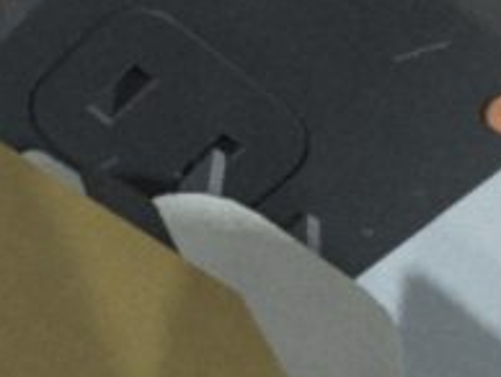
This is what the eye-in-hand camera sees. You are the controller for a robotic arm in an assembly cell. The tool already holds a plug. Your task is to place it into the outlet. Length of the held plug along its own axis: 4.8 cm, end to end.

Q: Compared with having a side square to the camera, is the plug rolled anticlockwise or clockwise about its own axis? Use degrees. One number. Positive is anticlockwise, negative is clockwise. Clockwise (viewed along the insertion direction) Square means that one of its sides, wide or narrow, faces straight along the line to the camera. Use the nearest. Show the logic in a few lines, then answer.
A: Across its tip, its midline runs from (197, 164) to (300, 236)
Square to the camera, that would run from (184, 192) to (315, 209)
So it's rolled about 33° clockwise
Answer: -33
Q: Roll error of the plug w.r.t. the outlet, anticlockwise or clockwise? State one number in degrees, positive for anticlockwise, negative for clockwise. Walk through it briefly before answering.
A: Across its tip, its midline runs from (197, 164) to (300, 236)
Matched to the outlet, that would run from (200, 161) to (297, 239)
So it's rolled about 4° anticlockwise
Answer: 4
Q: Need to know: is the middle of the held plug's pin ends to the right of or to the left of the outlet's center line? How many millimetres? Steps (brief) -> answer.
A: Tip at (249, 200), outlet at (165, 127)
Gap along the axis ≈ 2.1 mm
Pushed straight in, it lands at (249, 189)
Its miss has a component of 87.5 px to the right
Scale that way ≈ 9.13 px/mm
Offset = 87.5 / 9.13 = 9.6 mm
Answer: 9.6 mm right
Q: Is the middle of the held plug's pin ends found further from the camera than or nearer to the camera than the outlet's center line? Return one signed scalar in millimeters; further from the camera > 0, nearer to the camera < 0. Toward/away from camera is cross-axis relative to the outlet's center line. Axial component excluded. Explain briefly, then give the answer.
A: Tip at (249, 200), outlet at (165, 127)
Gap along the axis ≈ 2.1 mm
Pushed straight in, it lands at (249, 189)
Its miss has a component of 53.8 px further from the camera
Scale that way ≈ 7.41 px/mm
Offset = 53.8 / 7.41 = 7.3 mm
Answer: 7.3
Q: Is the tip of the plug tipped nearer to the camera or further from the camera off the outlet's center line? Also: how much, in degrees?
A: 2° further
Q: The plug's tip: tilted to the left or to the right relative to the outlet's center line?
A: Right
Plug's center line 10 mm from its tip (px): (243, 254)
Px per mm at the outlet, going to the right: 9.1
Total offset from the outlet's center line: 12.0 mm
